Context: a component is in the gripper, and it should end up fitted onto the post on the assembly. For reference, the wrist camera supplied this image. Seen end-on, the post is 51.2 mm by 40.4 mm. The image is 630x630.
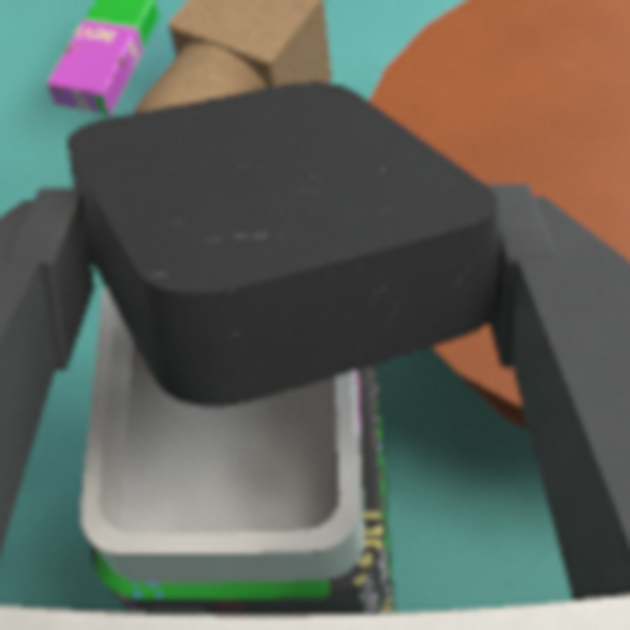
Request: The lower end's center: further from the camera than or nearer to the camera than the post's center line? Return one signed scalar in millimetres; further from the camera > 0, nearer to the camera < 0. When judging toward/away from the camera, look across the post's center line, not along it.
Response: 2

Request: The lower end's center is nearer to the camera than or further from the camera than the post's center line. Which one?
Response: further

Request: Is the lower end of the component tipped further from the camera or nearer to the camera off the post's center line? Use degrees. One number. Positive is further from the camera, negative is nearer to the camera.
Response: -26.1

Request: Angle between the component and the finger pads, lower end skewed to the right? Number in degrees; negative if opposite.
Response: 2.4

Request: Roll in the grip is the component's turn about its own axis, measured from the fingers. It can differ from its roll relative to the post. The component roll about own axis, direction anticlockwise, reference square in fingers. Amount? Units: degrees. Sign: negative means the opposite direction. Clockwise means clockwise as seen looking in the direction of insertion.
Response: 23.4

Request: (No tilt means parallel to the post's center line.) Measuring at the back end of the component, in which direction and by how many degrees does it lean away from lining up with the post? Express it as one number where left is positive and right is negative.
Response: -8.0°

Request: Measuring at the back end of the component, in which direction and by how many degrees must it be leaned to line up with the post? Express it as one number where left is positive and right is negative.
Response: +8.0°

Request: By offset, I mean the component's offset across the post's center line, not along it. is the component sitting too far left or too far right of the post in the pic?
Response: too far right

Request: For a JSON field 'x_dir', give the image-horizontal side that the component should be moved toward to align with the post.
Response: left

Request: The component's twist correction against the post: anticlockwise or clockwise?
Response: The twist correction is clockwise.
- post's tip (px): (219, 396)
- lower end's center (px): (272, 269)
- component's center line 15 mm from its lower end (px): (263, 169)
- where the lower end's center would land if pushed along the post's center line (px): (293, 362)
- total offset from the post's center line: 13 mm
